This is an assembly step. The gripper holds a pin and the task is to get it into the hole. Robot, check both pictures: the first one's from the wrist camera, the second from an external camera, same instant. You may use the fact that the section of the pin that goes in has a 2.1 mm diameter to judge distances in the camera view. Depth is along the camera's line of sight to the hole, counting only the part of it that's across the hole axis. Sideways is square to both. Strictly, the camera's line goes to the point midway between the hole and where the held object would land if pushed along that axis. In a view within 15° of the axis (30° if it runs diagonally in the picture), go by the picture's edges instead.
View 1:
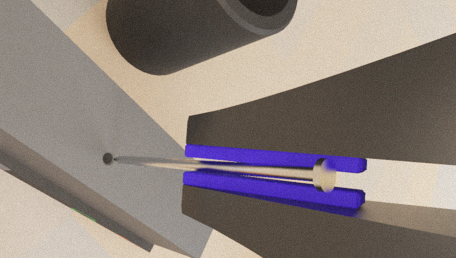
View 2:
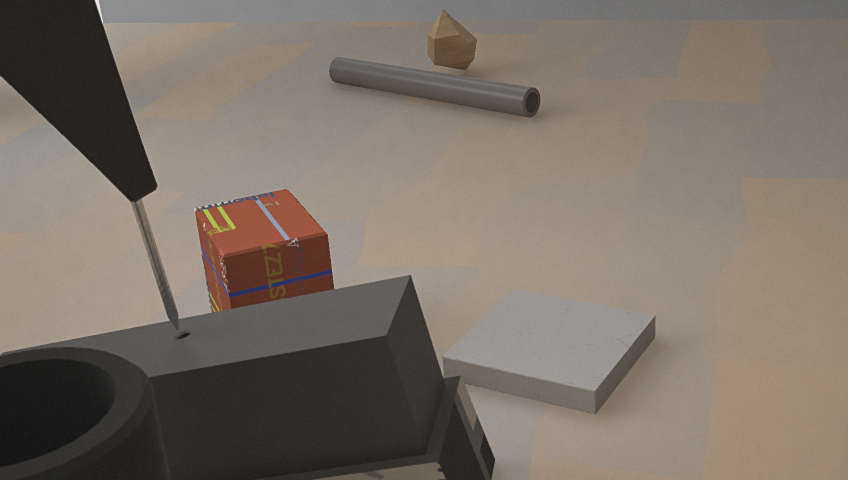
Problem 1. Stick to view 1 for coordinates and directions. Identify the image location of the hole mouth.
[108, 158]
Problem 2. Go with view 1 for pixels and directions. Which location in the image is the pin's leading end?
[113, 159]
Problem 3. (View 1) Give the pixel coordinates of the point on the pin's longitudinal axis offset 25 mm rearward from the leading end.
[181, 164]
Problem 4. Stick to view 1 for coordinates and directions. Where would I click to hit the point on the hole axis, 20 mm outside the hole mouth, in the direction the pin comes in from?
[164, 166]
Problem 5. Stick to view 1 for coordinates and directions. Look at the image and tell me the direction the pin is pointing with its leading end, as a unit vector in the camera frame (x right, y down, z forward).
[-0.73, 0.02, 0.69]
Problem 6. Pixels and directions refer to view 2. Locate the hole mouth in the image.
[183, 334]
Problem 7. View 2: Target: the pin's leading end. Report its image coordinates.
[177, 330]
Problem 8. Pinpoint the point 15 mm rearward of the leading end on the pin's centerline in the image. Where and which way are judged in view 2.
[155, 259]
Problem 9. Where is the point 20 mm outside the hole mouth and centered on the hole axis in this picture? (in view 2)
[145, 241]
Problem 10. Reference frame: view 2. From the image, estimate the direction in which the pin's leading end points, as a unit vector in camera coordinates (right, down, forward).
[0.20, 0.91, 0.37]
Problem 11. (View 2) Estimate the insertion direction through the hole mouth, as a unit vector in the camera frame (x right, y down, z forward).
[0.27, 0.89, 0.35]
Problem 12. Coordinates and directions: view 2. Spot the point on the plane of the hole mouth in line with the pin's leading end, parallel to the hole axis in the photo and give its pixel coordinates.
[180, 335]
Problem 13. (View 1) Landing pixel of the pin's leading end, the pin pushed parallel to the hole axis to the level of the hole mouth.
[110, 158]
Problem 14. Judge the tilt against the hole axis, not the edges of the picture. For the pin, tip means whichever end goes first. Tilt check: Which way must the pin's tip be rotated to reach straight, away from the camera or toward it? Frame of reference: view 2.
The tip must be rotated 2° toward the camera.
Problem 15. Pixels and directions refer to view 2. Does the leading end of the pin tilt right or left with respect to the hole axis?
left
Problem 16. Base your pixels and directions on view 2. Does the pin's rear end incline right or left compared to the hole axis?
right
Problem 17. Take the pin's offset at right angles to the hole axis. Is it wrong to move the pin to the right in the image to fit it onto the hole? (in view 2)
No
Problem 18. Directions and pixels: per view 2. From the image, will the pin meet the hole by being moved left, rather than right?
No
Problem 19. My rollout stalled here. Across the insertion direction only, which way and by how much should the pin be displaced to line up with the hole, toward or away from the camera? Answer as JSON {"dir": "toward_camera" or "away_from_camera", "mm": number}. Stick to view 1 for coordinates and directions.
{"dir": "toward_camera", "mm": 1}
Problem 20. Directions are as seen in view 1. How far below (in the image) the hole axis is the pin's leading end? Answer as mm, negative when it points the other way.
0
